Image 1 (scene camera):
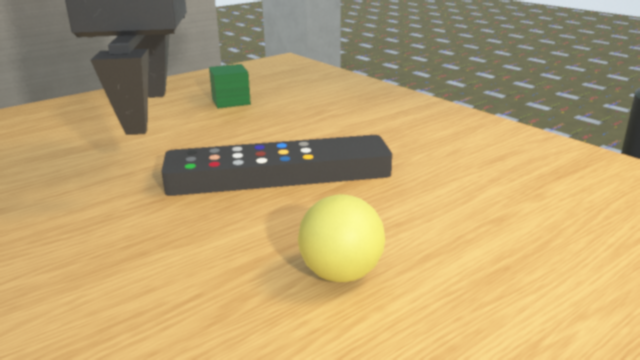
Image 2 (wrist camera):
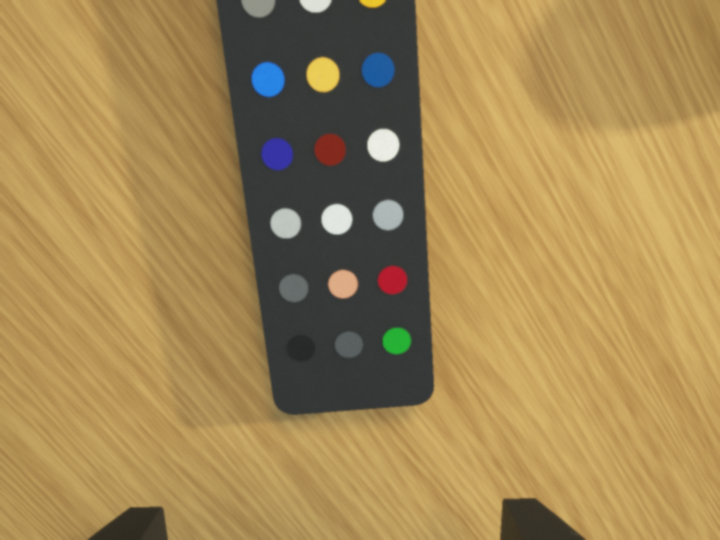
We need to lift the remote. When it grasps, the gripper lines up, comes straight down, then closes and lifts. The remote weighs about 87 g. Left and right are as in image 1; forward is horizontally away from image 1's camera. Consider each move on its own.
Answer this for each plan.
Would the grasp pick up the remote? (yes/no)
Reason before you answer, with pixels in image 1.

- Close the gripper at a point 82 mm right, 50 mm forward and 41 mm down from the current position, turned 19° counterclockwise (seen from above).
Open fingertips: (264, 126) and (295, 156)
Their height above the table: 9 mm
Way in: a finger hits the remote at (301, 145).
Answer: no

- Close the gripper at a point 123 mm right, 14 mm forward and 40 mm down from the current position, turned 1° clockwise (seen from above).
Open fingertips: (328, 139) and (337, 178)
Their height above the table: 10 mm
Way in: clear.
The fingers overlap it by 7 mm from their tips.
Width at the pads: 42 mm
Once gripped, the pads press on it head-on.
Weight: about 87 g
Center of mass: (278, 163), 39 mm horizontally from the middle of where it's gripped
The pads can hold that.
Answer: yes

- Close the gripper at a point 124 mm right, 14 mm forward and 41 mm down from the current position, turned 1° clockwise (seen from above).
Open fingertips: (328, 139) and (338, 178)
Their height above the table: 10 mm
Way in: clear.
The fingers overlap it by 7 mm from their tips.
Width at the pads: 42 mm
Once gripped, the pads press on it head-on.
Weight: about 87 g
Center of mass: (278, 163), 40 mm horizontally from the middle of where it's gripped
The pads can hold that.
Answer: yes

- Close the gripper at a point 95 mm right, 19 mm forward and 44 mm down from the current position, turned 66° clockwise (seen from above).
Open fingertips: (250, 170) and (334, 150)
Their height above the table: 6 mm
Way in: a finger hits the remote at (251, 159).
Answer: no

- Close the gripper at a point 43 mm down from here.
Open fingertips: (164, 152) and (148, 194)
Their height above the table: 7 mm
Way in: clear.
The fingers overlap it by 10 mm from their tips.
They only catch its edge, so the first finger pushes it aside.
Answer: no

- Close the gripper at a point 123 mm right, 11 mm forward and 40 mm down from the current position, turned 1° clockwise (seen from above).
Open fingertips: (327, 140) and (337, 179)
Their height above the table: 10 mm
Way in: clear.
The fingers overlap it by 6 mm from their tips.
Width at the pads: 41 mm
Once gripped, the pads press on it head-on.
Weight: about 87 g
Center of mass: (278, 163), 39 mm horizontally from the middle of where it's gripped
The pads can hold that.
Answer: yes

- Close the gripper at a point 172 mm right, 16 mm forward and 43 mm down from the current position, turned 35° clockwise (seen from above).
Open fingertips: (380, 176) and (416, 142)
Their height above the table: 7 mm
Way in: clear.
The fingers overlap it by 9 mm from their tips.
They only catch its edge, so the first finger pushes it aside.
Answer: no

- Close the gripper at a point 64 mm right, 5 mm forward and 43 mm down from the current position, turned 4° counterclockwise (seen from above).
Open fingertips: (246, 148) and (251, 188)
Their height above the table: 7 mm
Way in: clear.
The fingers overlap it by 10 mm from their tips.
Width at the pads: 41 mm
Once gripped, the pads press on it head-on.
Weight: about 87 g
Center of mass: (278, 163), 21 mm horizontally from the middle of where it's gripped
The pads can hold that.
Answer: yes
